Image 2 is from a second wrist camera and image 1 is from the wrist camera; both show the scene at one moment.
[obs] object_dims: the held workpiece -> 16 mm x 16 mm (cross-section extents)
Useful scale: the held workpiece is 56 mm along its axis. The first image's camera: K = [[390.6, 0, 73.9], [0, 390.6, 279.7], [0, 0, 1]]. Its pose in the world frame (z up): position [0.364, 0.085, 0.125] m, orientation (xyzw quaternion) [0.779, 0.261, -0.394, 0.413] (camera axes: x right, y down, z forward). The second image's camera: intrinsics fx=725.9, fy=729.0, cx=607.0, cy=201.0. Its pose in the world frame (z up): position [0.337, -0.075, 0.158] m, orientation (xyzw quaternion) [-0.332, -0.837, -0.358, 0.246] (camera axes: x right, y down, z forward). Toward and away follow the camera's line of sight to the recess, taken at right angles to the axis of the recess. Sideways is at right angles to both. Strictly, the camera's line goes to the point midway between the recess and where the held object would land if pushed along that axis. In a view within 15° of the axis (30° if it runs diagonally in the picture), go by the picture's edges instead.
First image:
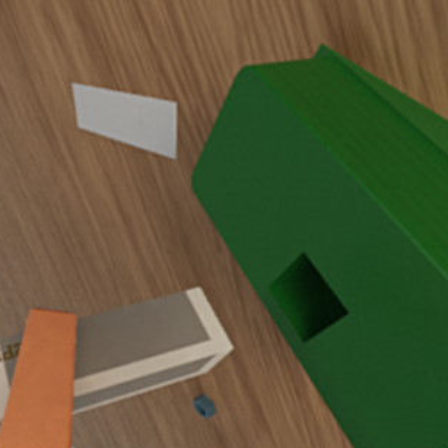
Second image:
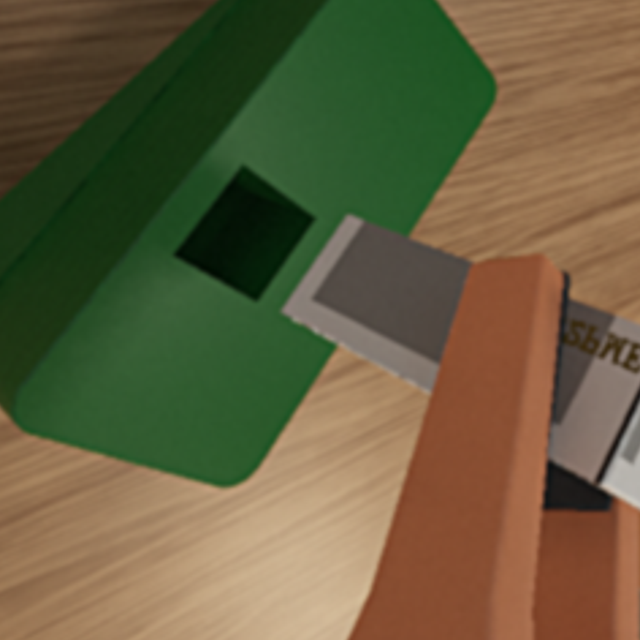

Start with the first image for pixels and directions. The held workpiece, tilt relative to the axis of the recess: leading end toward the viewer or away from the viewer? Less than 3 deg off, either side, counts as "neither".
neither

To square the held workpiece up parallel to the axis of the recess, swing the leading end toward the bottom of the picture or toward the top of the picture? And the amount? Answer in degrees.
0 deg

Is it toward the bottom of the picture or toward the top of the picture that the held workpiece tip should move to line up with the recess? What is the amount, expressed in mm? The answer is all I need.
up, 0.9 mm

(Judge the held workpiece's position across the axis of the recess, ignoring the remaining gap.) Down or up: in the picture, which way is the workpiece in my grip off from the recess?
down
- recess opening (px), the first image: (303, 298)
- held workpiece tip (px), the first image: (204, 330)
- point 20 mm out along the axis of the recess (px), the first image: (238, 317)
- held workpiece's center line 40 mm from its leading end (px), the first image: (47, 375)
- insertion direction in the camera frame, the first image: [0.95, -0.22, 0.23]
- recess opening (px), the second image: (250, 235)
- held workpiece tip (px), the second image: (350, 285)
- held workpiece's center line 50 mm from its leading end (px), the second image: (620, 411)
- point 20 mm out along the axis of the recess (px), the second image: (317, 265)
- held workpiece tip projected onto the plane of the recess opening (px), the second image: (244, 237)
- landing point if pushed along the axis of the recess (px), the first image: (304, 302)
